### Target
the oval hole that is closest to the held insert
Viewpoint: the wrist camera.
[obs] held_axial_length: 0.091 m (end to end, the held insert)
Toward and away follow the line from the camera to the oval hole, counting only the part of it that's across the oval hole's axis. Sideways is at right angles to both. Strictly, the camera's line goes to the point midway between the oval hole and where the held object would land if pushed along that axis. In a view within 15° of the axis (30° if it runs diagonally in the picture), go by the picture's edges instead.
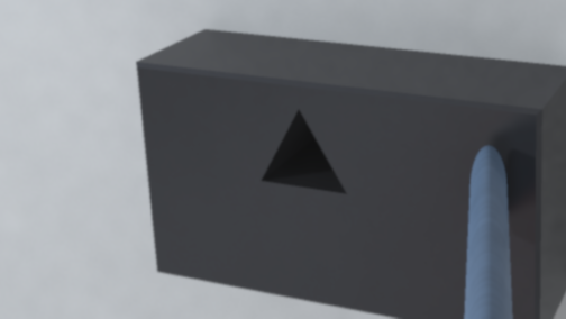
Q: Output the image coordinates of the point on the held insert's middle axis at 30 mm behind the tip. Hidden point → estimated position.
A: [488, 279]
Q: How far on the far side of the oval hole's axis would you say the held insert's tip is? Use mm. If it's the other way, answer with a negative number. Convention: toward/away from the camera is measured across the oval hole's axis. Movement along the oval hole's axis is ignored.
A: -1.6
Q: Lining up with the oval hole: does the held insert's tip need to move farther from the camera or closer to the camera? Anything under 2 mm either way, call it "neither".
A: neither
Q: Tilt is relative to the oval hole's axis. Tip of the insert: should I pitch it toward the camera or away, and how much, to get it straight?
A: Toward, 12°
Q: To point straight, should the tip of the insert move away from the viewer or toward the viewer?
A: toward
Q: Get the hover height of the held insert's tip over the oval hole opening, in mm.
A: 3.2 mm
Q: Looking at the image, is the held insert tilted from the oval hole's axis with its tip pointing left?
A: Yes
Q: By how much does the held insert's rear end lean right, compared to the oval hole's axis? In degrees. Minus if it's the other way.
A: 15
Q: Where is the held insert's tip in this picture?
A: [488, 189]
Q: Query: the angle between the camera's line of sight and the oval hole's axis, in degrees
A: 32 deg
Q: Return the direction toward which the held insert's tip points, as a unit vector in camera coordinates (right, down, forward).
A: [0.00, -0.23, 0.97]
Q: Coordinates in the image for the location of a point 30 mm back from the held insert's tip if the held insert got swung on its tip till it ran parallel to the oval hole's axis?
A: [421, 279]
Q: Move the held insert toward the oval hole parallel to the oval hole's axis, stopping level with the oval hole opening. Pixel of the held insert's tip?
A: [494, 181]
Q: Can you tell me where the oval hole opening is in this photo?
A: [490, 188]
